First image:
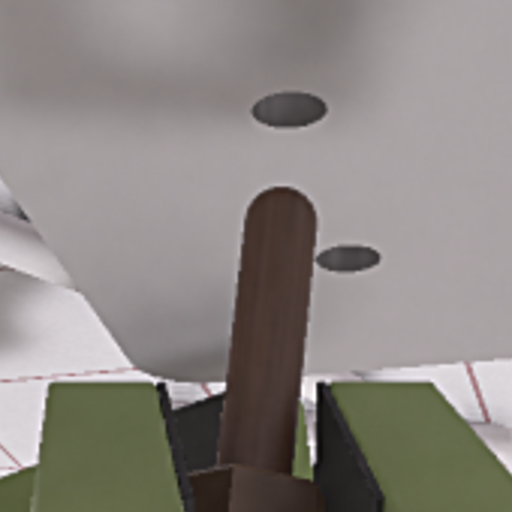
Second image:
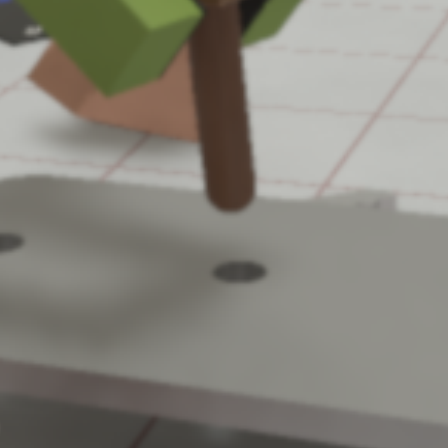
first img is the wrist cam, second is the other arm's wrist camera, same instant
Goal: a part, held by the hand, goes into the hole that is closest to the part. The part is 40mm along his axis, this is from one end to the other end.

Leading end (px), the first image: (284, 191)
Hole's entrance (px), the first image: (289, 110)
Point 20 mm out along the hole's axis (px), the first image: (294, 319)
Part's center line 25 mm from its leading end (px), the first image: (255, 462)
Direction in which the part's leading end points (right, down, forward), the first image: [0.15, -0.90, 0.41]
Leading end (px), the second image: (233, 210)
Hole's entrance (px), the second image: (239, 272)
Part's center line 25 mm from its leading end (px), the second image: (210, 9)
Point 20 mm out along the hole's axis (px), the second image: (235, 112)
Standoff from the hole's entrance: 0.008 m
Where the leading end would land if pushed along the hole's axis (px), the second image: (234, 273)
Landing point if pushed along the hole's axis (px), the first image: (282, 108)

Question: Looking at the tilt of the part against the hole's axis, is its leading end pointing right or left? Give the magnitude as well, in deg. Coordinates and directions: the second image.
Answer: Right, 4.5 degrees

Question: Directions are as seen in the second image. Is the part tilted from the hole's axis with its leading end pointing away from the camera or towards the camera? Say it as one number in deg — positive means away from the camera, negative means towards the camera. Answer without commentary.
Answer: 5.0

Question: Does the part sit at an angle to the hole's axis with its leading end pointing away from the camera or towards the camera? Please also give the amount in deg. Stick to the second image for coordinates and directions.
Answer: Away, 5.0 degrees
